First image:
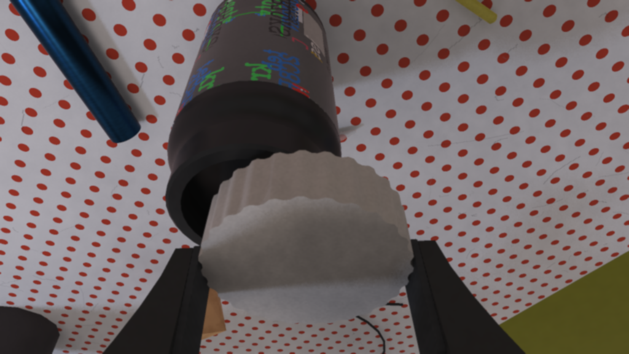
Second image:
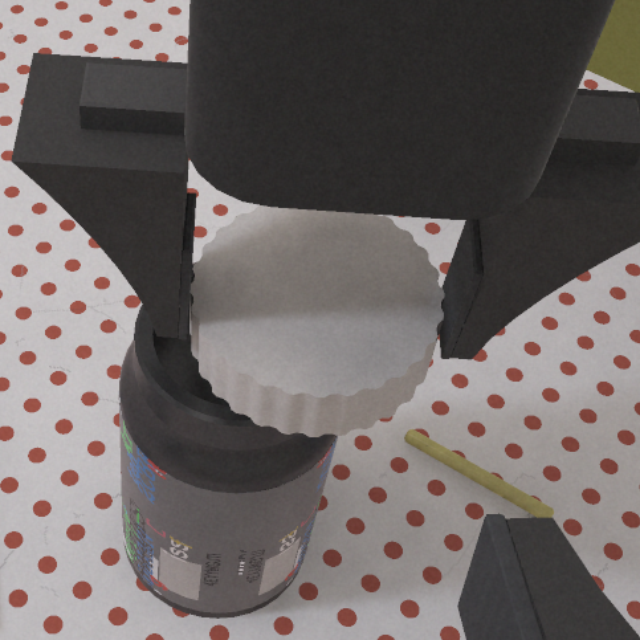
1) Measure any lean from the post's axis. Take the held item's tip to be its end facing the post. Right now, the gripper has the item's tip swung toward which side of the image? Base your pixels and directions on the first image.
Right
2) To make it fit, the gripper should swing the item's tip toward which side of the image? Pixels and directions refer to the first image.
Left
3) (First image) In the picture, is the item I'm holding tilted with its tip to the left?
No
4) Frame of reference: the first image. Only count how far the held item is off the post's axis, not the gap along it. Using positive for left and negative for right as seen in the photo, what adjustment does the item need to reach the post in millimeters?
+14.9 mm
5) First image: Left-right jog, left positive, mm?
14.9 mm
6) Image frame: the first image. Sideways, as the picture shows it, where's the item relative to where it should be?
Too far right
